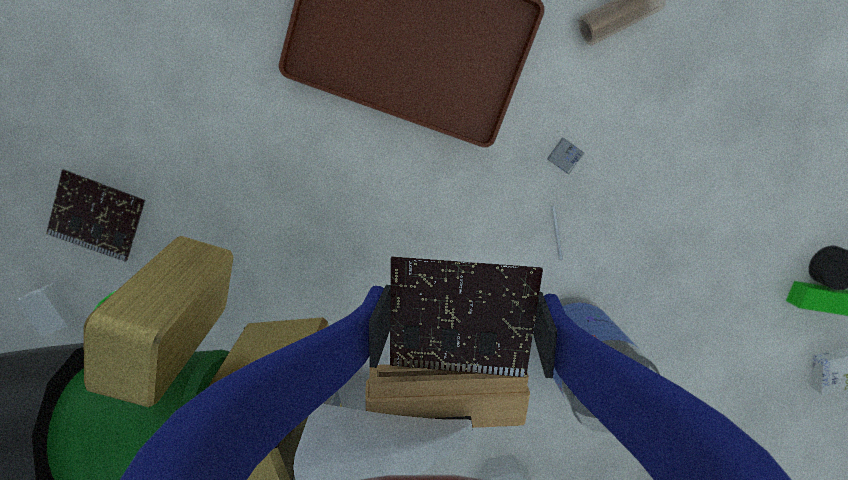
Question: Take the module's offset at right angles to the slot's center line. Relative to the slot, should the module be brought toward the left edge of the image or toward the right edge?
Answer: It should be brought toward the left edge.

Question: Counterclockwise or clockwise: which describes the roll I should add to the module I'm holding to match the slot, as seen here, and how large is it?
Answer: Counterclockwise, 10°.

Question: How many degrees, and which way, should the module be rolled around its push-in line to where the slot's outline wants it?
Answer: 10° counterclockwise.

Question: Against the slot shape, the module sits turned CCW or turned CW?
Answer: CW
